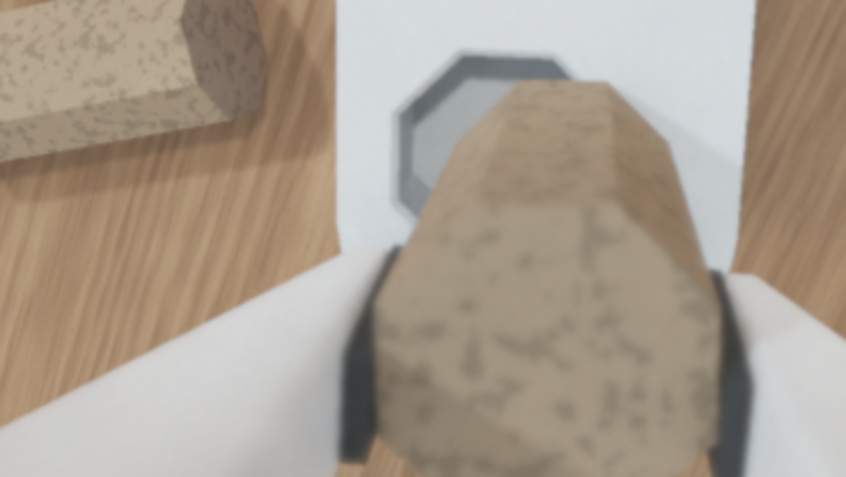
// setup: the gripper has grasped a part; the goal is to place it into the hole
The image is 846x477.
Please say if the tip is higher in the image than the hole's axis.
no
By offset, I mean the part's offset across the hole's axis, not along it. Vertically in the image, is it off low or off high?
Low
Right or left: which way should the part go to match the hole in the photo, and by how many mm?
Left, 6.5 mm
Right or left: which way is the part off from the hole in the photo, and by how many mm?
Right, 6.5 mm
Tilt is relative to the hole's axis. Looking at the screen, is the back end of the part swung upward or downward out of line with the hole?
upward
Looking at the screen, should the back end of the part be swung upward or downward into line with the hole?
downward
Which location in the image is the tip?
[562, 185]
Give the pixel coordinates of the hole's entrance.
[504, 164]
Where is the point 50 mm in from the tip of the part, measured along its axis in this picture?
[550, 327]
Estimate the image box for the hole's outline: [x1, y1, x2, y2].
[397, 56, 613, 267]
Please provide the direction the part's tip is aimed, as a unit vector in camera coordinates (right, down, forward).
[0.04, -0.22, 0.98]
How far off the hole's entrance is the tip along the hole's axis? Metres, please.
Unclear from nearly end-on: probably 0.0000 to 0.0080 m. A side view would settle it.
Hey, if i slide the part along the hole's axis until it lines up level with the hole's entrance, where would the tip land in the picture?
[562, 182]
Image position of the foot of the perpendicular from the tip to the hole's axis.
[503, 167]
